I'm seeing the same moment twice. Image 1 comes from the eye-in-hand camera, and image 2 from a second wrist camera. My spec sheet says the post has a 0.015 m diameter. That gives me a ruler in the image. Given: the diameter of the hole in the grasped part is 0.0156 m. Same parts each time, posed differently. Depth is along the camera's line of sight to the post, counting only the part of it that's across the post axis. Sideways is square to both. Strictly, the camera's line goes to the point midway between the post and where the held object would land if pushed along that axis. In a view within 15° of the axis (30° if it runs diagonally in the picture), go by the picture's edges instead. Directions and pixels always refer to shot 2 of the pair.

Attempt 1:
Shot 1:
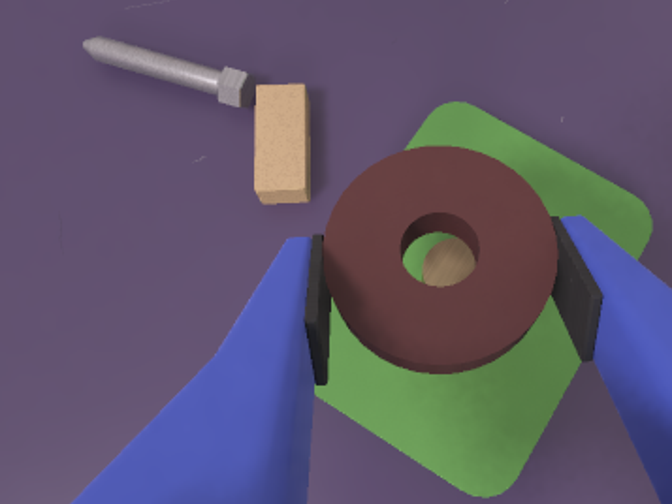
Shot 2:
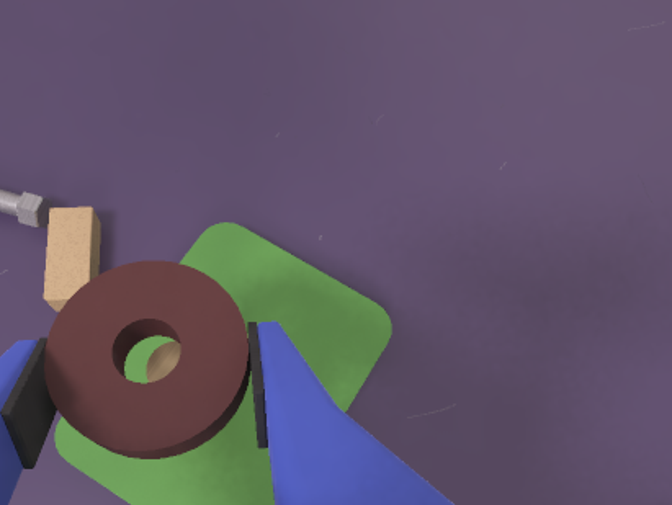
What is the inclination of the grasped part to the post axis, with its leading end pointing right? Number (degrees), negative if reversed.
1
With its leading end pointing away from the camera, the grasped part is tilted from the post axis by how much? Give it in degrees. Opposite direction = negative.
-3

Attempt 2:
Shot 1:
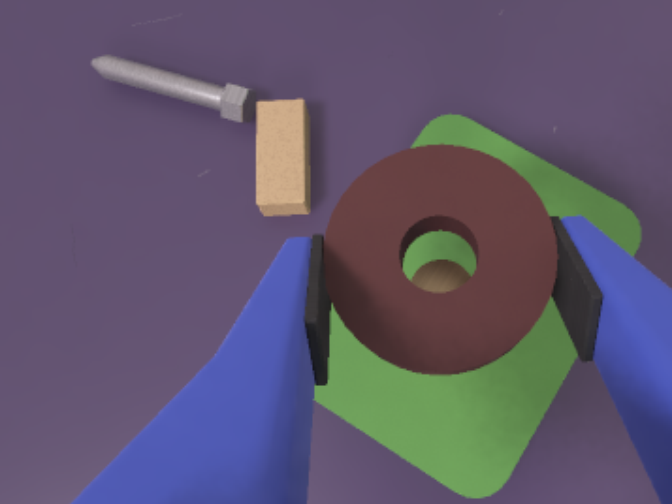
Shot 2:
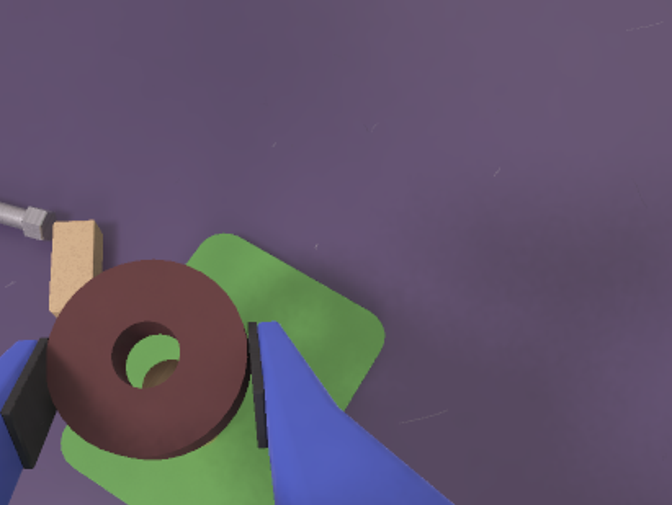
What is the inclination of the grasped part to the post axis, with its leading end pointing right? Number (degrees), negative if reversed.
3
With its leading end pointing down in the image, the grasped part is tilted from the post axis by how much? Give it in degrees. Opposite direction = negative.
-3
